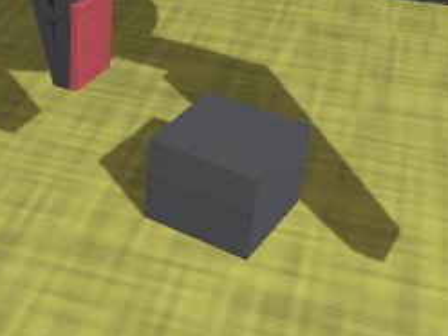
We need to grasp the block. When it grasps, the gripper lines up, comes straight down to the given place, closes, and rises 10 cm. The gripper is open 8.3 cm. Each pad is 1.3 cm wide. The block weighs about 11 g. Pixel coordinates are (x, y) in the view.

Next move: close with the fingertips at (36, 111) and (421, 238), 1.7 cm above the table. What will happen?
It's held firmly, and lifts cleanly.
